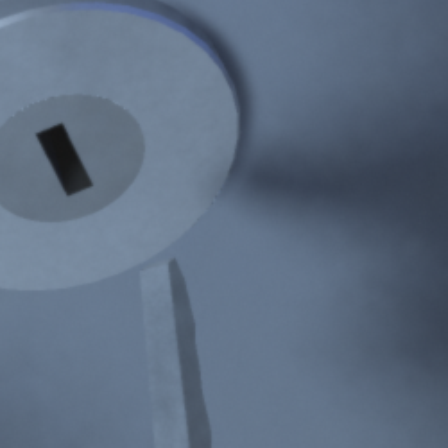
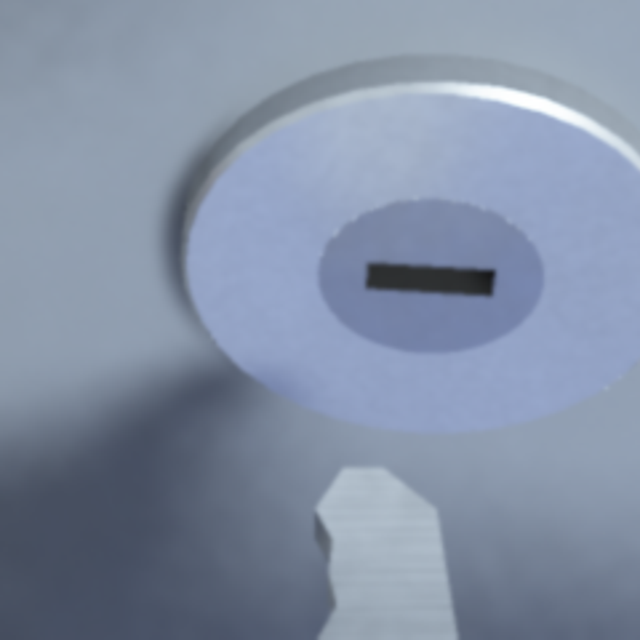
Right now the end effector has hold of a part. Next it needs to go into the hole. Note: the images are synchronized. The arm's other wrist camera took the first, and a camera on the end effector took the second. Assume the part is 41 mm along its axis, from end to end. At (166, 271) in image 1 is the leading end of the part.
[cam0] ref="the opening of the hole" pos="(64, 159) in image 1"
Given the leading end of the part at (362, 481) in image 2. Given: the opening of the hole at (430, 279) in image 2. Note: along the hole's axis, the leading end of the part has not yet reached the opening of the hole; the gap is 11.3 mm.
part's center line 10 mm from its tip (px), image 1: (178, 383)
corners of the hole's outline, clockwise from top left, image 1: (34, 133), (62, 122), (93, 185), (67, 196)
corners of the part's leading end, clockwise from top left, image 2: (343, 467), (383, 467), (381, 495), (342, 495)
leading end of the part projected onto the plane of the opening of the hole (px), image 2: (364, 325)
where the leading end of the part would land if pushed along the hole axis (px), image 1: (129, 169)
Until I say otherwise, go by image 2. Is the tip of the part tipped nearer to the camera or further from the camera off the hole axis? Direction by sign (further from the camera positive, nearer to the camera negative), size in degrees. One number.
9
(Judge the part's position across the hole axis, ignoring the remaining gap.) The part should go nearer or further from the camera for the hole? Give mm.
Nearer, 4 mm.
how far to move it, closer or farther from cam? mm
closer, 4 mm
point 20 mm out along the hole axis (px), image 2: (439, 582)
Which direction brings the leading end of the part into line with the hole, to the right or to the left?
right
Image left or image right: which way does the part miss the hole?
Image left
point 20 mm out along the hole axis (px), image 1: (122, 361)
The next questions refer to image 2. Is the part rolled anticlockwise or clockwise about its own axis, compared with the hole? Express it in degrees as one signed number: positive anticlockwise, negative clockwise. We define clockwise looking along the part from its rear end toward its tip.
0
